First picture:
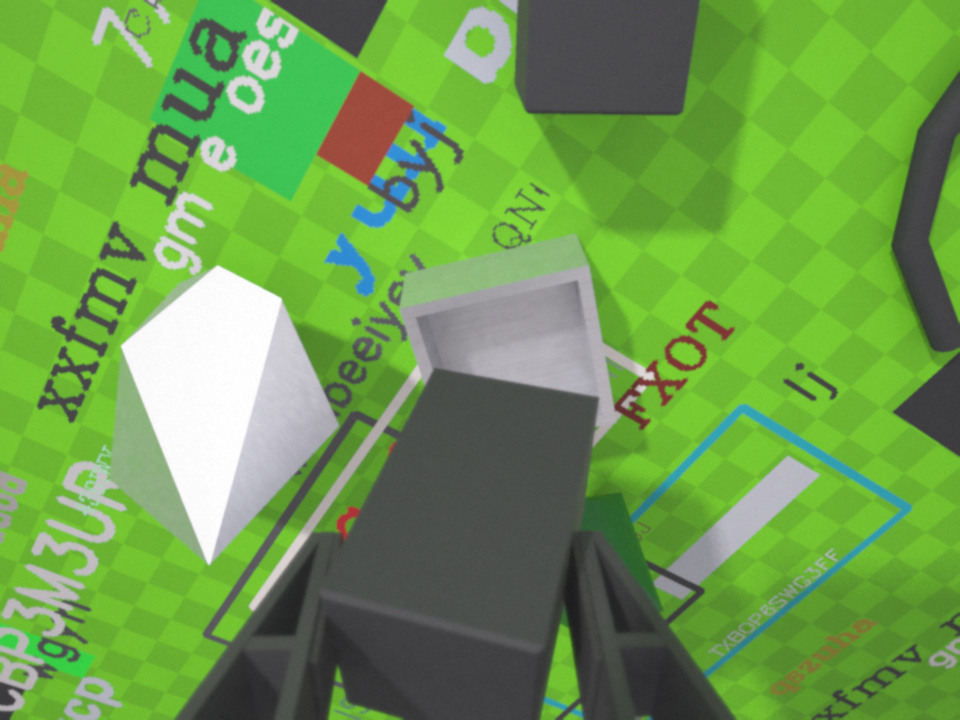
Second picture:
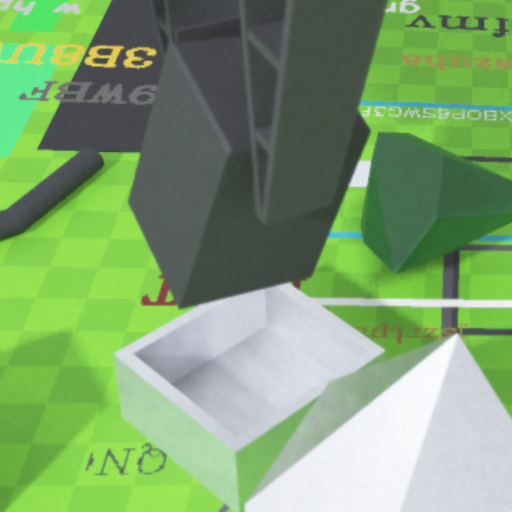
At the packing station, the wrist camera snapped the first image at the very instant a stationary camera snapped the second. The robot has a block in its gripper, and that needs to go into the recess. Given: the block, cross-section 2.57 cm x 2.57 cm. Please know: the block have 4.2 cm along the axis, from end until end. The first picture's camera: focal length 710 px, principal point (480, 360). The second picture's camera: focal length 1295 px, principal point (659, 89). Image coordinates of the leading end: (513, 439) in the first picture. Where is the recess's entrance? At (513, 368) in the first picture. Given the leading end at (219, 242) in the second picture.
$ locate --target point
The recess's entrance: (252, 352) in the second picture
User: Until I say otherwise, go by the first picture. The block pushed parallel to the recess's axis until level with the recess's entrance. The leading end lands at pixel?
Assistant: (502, 343)
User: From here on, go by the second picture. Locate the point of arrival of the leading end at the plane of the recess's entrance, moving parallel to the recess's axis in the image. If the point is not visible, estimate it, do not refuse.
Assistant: (229, 369)
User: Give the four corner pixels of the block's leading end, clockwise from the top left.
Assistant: (131, 206), (255, 182), (306, 277), (180, 308)
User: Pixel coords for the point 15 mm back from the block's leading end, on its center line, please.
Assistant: (237, 189)
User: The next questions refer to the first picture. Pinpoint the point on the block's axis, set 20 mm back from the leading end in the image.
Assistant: (480, 535)
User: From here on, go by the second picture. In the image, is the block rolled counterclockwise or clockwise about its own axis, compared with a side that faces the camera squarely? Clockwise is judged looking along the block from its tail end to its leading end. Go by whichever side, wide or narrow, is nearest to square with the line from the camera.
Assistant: Counterclockwise
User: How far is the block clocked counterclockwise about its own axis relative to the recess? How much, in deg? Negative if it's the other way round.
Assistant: -15
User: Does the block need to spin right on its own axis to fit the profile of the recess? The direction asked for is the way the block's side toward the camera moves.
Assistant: Yes
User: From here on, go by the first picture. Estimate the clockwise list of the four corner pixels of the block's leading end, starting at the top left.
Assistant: (439, 368), (595, 396), (580, 504), (444, 475)
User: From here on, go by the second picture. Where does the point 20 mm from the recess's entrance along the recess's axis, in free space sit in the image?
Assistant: (247, 277)
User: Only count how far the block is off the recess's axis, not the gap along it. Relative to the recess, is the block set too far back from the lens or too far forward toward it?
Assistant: Too far forward toward the lens, 4.3 mm.
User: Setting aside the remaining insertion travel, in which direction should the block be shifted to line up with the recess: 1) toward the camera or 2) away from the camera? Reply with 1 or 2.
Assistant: 2
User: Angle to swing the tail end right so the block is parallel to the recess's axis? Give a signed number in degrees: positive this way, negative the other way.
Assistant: -14
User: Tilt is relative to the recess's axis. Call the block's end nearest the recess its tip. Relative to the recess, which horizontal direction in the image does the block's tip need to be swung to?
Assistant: Right
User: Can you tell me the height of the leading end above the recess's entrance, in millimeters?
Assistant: 32.8
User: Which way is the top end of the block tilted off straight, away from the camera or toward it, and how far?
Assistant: Toward the camera, 13 degrees
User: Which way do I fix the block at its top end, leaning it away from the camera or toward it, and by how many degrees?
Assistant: Away from the camera, 13°
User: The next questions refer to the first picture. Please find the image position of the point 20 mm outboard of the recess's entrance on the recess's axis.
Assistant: (520, 423)
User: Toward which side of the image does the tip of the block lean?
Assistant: Right
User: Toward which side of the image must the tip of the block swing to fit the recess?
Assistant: Left
